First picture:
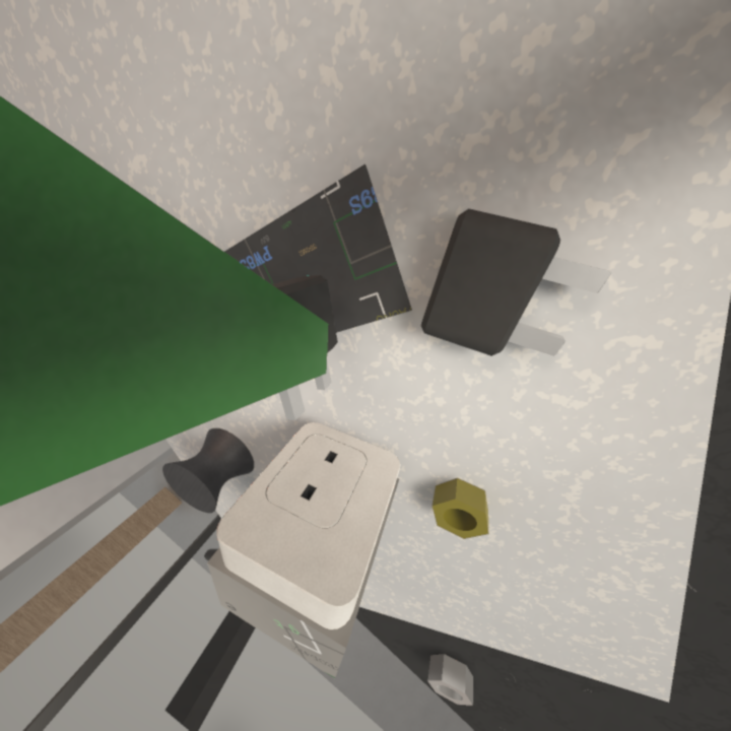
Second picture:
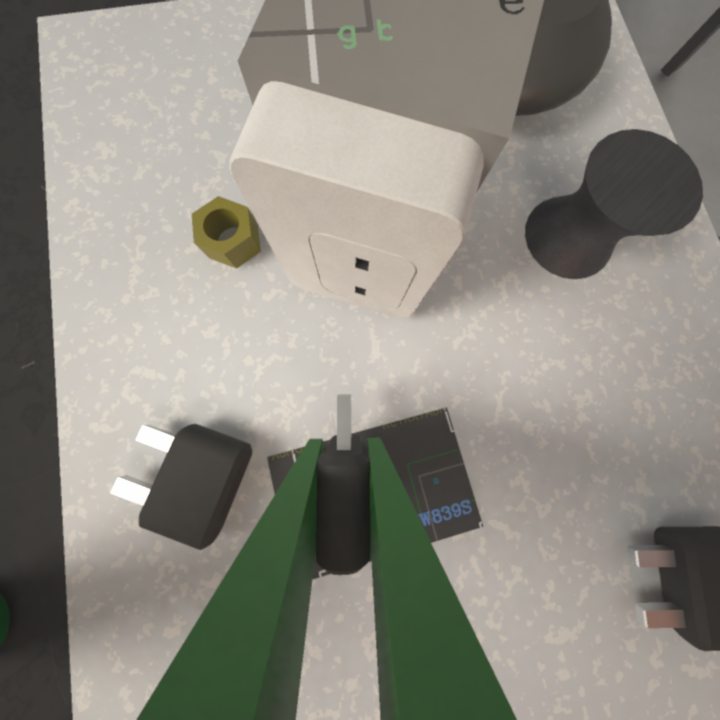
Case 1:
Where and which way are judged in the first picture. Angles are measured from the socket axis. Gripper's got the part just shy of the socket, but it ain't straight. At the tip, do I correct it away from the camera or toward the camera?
Away

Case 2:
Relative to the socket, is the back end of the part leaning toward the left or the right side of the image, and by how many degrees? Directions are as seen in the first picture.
Toward the left side, 15 degrees

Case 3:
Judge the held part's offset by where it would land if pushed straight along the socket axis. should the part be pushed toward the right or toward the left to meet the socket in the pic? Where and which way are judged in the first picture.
toward the right

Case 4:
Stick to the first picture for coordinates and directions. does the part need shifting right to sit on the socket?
yes

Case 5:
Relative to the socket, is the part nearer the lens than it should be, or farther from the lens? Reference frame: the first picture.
Farther

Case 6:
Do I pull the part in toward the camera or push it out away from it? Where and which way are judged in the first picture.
Pull it in toward the camera, 2.8 mm.

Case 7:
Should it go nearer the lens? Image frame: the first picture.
Yes
